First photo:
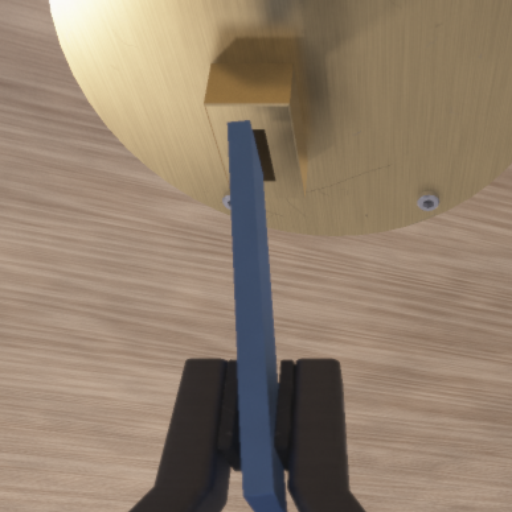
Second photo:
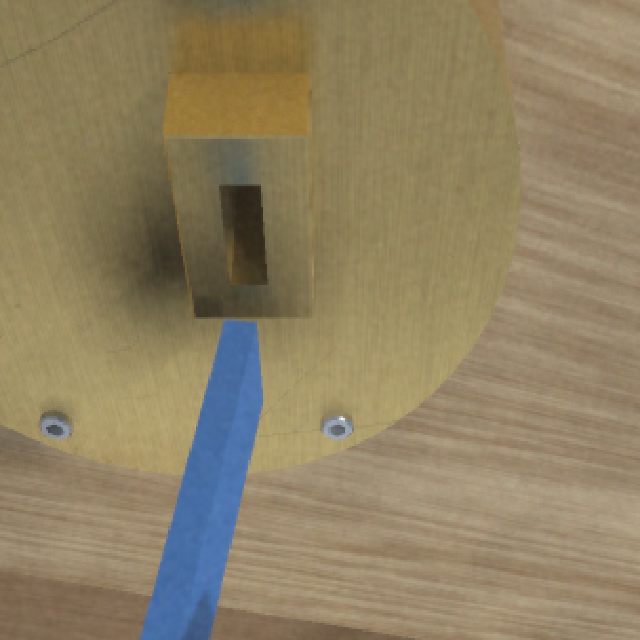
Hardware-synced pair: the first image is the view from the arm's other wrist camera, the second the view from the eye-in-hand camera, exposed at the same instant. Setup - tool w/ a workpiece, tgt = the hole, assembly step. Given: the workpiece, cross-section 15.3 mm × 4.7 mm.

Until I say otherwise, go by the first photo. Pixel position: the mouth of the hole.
(258, 156)
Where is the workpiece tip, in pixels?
(245, 149)
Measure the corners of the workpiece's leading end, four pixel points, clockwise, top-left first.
(227, 121), (249, 119), (263, 174), (242, 176)
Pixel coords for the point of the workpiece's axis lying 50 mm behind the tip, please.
(257, 346)
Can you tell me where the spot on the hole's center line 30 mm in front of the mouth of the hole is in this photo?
(246, 255)
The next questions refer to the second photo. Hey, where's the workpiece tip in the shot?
(245, 360)
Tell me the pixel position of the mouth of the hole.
(244, 237)
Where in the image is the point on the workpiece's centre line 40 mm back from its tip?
(191, 579)
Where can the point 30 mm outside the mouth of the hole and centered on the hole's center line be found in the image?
(235, 393)
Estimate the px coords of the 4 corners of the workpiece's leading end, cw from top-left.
(225, 318), (256, 321), (263, 399), (234, 395)
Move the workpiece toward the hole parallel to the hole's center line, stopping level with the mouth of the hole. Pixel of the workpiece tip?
(248, 308)
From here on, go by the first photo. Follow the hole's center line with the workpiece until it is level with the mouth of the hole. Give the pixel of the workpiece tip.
(250, 113)
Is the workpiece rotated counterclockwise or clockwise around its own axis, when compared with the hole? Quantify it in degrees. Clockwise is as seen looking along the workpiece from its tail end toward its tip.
0.0 deg
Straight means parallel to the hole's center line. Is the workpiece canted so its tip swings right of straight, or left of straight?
Left
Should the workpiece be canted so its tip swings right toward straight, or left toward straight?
Right
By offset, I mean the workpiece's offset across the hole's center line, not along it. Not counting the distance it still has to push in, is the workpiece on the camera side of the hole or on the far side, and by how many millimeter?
On the camera side, 12 mm.
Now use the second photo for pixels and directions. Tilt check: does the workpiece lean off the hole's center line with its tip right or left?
Right
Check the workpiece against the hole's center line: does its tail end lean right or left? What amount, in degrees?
Left, 7.9 deg
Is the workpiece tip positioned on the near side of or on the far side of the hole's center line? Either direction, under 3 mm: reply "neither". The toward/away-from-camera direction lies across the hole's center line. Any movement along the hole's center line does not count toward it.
Far side
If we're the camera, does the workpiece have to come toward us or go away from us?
toward us
